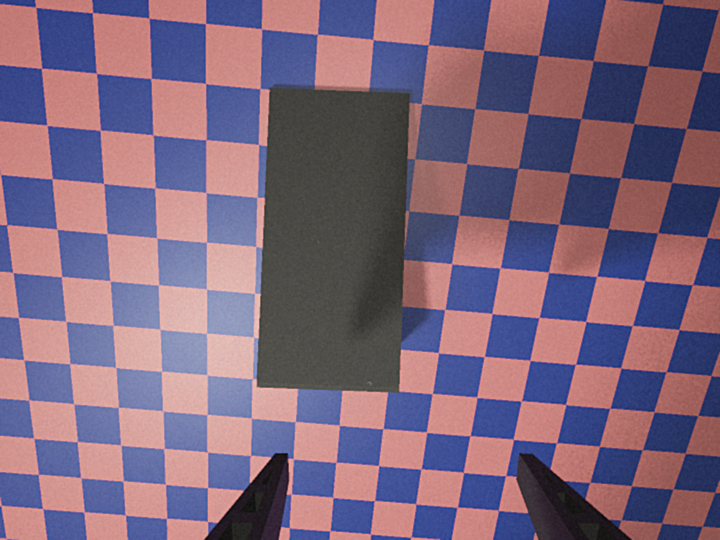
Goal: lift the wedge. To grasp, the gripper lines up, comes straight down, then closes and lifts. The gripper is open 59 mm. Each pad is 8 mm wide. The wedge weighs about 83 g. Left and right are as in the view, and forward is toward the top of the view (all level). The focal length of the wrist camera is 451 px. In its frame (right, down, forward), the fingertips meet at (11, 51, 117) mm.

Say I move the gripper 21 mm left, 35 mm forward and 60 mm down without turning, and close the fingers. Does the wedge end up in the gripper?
Yes.

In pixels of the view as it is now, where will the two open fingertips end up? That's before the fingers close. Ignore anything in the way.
(252, 271) and (413, 271)

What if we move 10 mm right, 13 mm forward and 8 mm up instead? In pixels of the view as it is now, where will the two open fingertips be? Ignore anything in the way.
(324, 444) and (578, 444)
